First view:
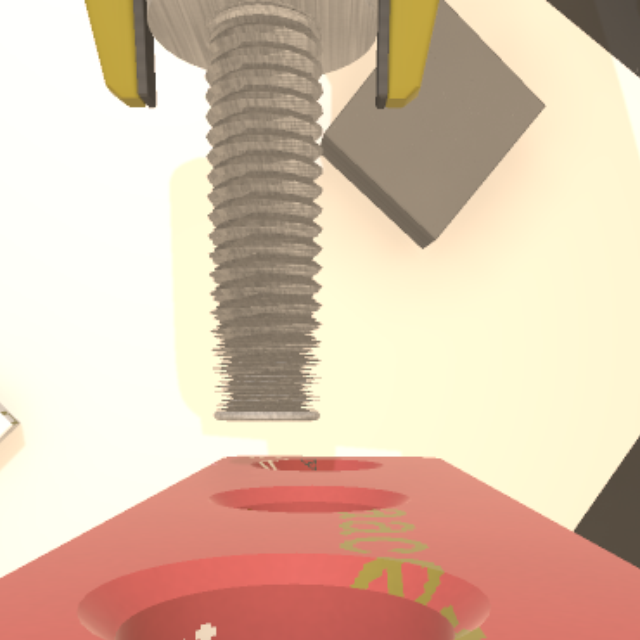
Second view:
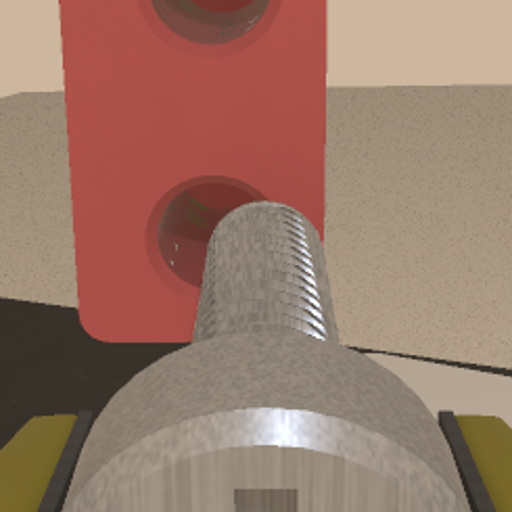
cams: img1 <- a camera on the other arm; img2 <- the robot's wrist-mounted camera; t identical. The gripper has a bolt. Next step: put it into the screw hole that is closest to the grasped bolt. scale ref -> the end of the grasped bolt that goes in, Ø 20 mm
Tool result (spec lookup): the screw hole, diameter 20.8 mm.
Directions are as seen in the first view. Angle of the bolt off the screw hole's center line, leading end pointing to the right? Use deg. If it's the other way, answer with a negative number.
0.0

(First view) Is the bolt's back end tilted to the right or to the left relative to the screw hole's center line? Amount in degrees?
0.0°

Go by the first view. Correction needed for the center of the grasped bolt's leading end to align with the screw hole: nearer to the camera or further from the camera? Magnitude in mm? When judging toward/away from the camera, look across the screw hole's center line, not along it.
0.5 mm further
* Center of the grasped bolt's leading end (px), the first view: [267, 419]
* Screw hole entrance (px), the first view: [317, 464]
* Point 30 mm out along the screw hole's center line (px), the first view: [317, 296]
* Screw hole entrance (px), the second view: [214, 241]
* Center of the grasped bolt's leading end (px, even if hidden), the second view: [264, 253]
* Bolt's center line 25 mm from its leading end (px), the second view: [265, 321]
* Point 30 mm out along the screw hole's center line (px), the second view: [203, 318]
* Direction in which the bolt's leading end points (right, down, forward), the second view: [0.01, -0.26, 0.97]
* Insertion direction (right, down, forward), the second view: [0.01, -0.26, 0.97]
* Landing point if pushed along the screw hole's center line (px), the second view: [264, 235]
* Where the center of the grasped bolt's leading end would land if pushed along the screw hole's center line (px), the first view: [267, 464]

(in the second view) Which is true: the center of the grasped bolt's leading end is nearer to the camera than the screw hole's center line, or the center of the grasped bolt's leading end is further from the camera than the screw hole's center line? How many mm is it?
1.7 mm nearer
